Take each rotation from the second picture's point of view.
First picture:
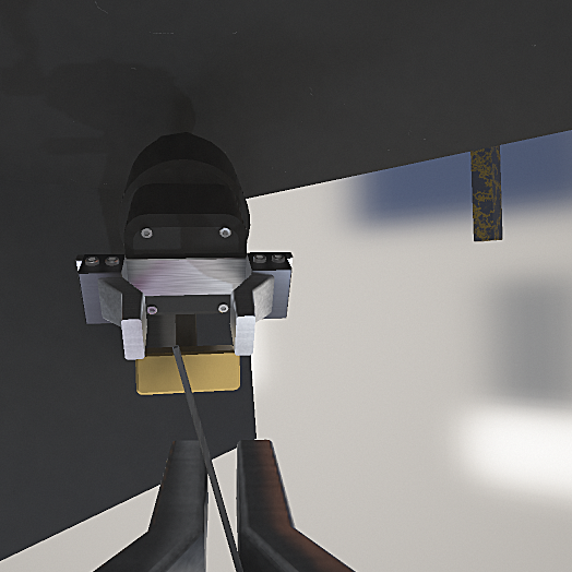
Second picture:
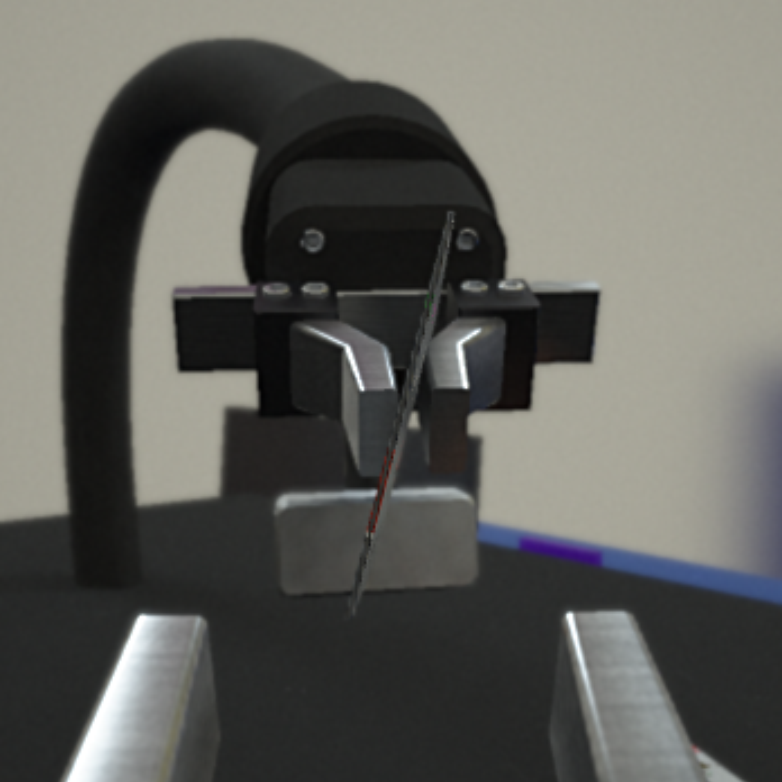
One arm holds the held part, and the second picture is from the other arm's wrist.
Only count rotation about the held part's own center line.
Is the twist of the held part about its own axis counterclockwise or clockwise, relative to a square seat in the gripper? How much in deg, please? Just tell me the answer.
Clockwise, 16°

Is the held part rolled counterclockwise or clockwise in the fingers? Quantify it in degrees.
Clockwise, 16°
